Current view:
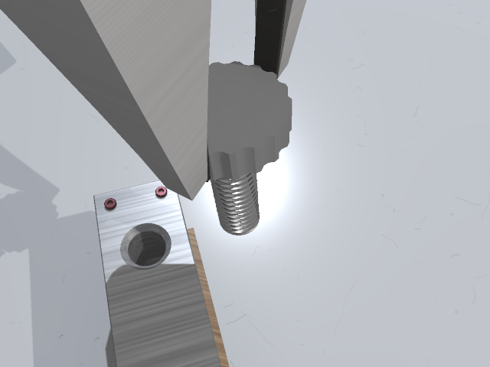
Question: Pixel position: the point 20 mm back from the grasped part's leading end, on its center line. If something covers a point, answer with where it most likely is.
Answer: (233, 175)
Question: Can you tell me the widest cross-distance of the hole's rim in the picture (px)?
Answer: 40 px
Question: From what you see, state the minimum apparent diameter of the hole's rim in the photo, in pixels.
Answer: 34 px
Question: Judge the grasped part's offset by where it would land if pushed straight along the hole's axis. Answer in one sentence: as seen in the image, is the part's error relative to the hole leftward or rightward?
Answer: Its error is rightward.
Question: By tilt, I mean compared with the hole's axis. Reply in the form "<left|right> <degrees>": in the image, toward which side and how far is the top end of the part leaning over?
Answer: left 4
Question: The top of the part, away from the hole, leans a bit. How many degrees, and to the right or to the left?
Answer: 4° to the left
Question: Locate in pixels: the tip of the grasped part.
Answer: (239, 218)
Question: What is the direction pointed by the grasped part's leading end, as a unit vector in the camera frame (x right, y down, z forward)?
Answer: [0.07, 0.61, 0.79]
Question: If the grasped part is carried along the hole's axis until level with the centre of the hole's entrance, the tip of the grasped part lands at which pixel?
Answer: (238, 247)
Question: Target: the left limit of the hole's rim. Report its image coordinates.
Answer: (126, 249)
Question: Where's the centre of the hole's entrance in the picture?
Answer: (145, 245)
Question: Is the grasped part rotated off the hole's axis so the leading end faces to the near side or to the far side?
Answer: near side
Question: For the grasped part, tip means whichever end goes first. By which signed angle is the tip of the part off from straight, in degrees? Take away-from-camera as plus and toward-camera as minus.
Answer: -8°
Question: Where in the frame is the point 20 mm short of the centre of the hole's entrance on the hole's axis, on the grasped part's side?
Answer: (134, 218)
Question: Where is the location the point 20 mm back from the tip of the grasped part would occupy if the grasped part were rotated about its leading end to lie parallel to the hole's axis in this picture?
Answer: (240, 182)
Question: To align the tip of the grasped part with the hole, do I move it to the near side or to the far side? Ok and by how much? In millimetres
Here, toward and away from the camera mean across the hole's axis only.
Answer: far side, 7 mm
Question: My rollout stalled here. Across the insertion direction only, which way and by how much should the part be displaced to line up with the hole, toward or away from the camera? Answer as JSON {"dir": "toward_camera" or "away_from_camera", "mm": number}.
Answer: {"dir": "away_from_camera", "mm": 7}
